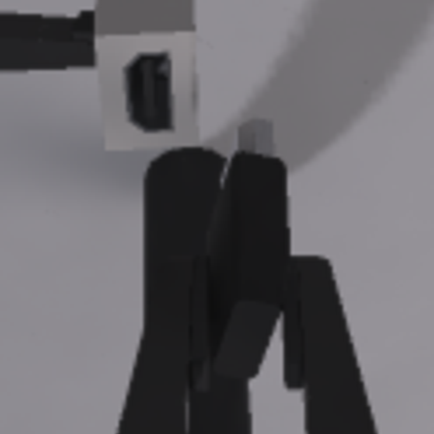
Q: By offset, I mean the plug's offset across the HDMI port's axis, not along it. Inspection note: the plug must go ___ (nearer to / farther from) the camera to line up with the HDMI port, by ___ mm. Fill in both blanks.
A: Nearer to, 12.6 mm
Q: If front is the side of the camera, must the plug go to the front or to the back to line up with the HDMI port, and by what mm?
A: To the front, 12.6 mm.
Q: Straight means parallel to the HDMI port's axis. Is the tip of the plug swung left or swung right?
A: It's swung right.
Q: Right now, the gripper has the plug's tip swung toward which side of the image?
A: Right
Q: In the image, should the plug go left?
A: Yes
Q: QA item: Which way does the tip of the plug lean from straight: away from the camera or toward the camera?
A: The tip leans 10° away from the camera.
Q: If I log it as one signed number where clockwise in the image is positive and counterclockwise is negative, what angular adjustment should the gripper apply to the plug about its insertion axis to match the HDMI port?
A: -15°
